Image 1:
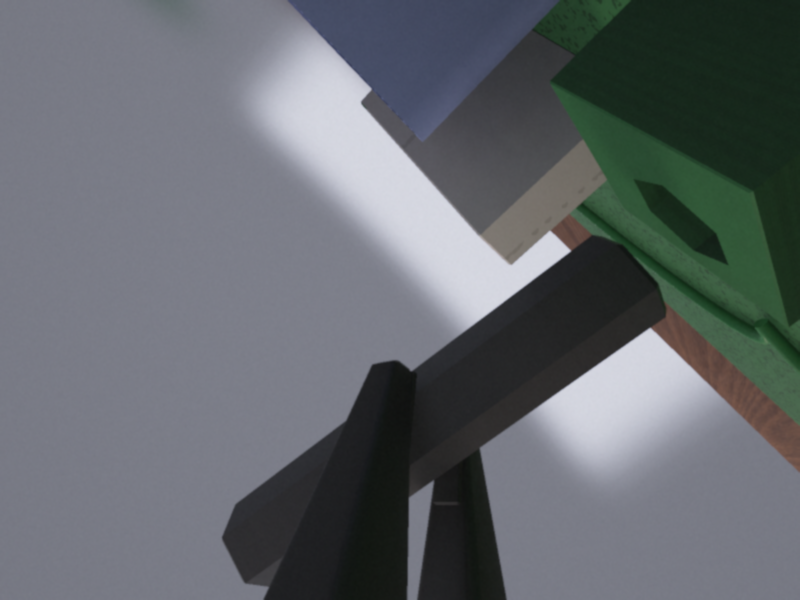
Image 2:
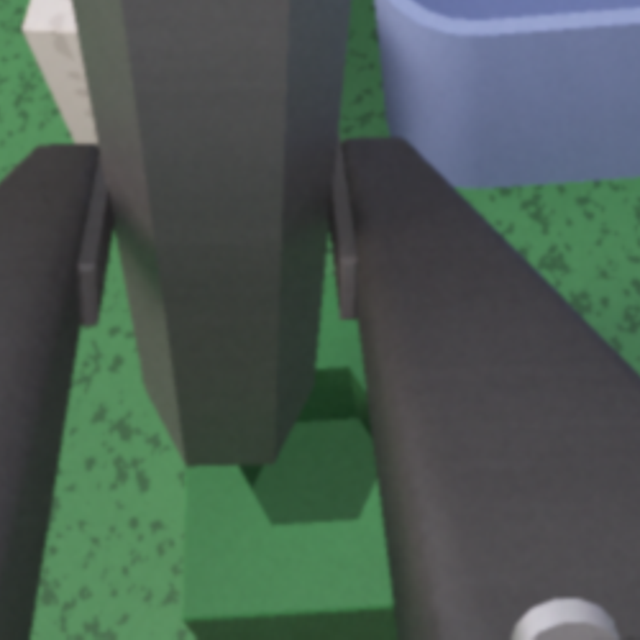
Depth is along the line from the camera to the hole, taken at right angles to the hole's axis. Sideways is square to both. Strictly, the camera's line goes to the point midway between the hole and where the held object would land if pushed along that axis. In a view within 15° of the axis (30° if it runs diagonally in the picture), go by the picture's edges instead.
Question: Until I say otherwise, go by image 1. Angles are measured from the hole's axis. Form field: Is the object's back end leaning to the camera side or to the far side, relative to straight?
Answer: The back end leans 6° to the camera side.
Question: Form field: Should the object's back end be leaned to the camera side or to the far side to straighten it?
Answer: The back end should be leaned 6° to the far side.
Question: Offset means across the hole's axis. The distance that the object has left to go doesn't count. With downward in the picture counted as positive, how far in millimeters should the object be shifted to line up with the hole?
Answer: -2 mm
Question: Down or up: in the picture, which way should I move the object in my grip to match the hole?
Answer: up
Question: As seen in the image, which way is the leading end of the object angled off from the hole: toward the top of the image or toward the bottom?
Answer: bottom
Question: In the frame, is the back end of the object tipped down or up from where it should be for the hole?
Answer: up
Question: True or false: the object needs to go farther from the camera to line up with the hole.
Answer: False
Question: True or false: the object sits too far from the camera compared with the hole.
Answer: True
